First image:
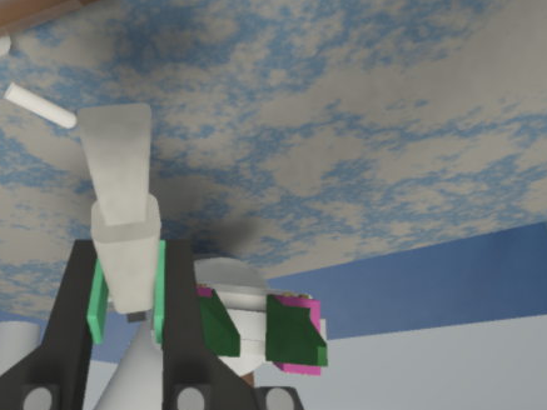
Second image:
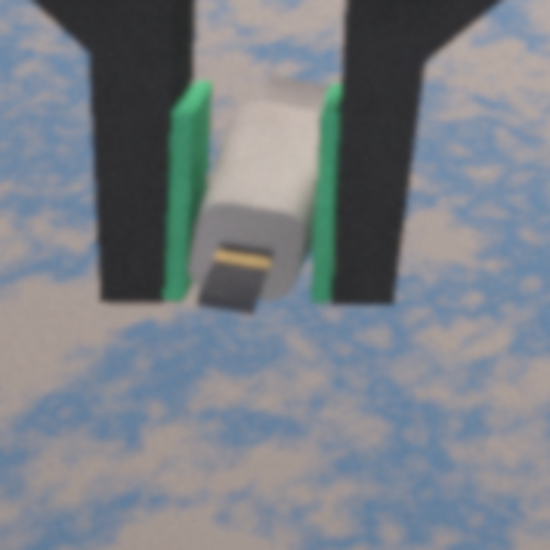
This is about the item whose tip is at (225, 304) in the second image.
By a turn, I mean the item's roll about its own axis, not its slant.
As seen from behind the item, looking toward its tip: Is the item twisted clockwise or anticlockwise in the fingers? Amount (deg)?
Anticlockwise, 9°
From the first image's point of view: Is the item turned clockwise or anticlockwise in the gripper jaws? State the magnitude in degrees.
Anticlockwise, 9°
